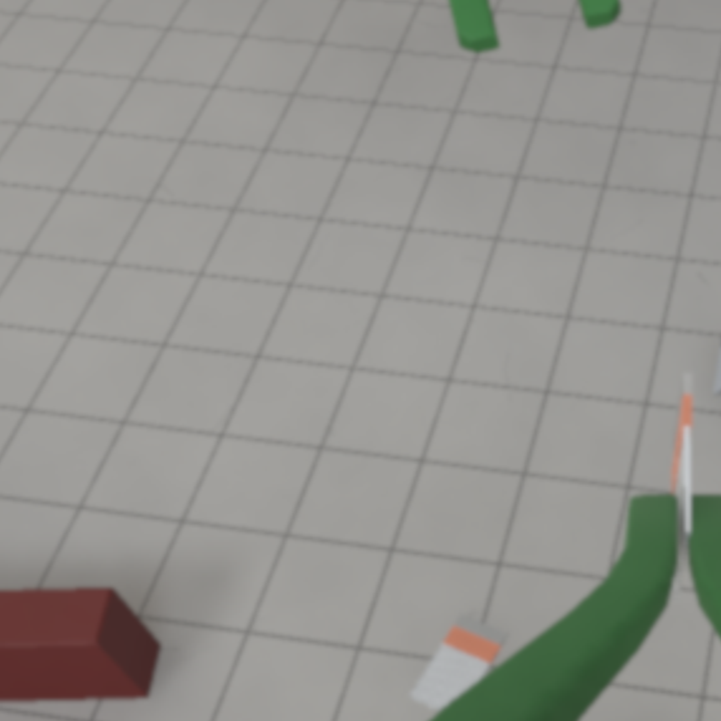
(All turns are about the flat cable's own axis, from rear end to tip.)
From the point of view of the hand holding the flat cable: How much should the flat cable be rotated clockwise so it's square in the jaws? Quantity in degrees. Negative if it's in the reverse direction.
-6
